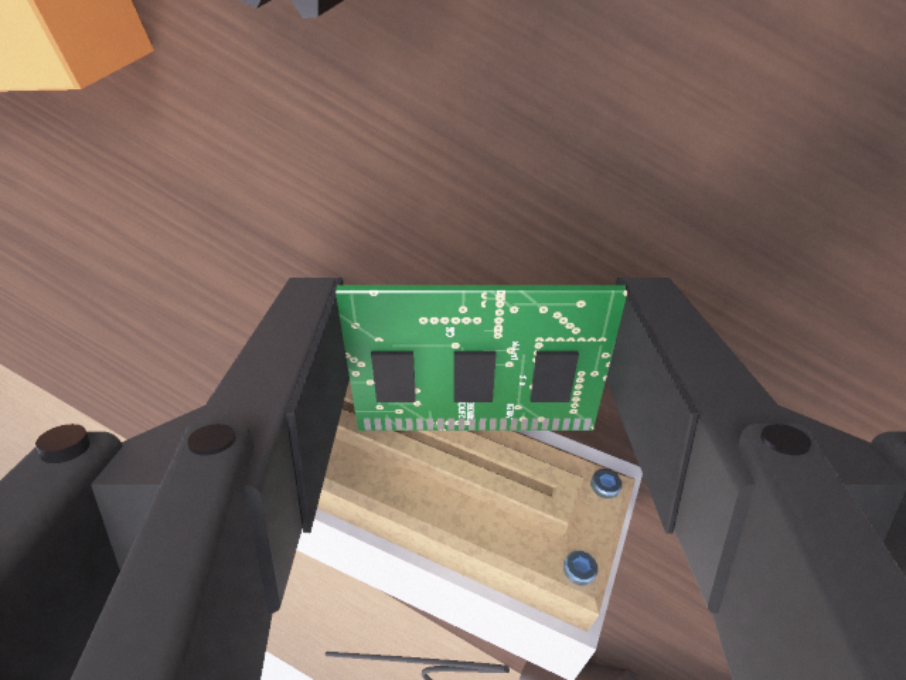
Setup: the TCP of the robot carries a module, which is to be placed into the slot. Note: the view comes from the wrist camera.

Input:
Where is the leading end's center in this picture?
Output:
(475, 427)

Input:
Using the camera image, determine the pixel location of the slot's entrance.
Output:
(442, 444)

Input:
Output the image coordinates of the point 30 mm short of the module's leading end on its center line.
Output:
(480, 314)

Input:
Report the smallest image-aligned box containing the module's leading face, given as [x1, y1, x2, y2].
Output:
[360, 424, 591, 431]

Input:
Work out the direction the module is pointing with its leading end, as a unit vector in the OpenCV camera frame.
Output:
[0.00, 0.71, 0.71]

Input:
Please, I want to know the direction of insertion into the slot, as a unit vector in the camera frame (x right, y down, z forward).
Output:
[-0.09, 0.68, 0.73]

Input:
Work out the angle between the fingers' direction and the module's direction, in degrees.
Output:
73.9 degrees

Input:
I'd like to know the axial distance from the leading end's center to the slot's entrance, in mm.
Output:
3.2 mm

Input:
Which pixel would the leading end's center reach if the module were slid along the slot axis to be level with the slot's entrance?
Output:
(473, 437)

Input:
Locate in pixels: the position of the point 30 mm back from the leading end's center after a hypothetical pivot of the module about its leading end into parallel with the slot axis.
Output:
(496, 319)

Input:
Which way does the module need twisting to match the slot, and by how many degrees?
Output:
Clockwise, 23.3°

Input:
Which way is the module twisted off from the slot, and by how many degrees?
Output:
Counterclockwise, 23.3°

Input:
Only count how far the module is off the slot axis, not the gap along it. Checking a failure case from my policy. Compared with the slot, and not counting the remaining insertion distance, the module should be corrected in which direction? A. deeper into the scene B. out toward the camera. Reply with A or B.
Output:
B

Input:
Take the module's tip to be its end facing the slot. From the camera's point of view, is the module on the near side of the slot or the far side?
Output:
The far side.

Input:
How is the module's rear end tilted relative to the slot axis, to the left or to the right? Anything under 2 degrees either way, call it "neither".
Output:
Left

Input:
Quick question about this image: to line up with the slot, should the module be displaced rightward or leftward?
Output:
It should be displaced leftward.

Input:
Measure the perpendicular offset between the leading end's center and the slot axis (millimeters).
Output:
6.5 mm
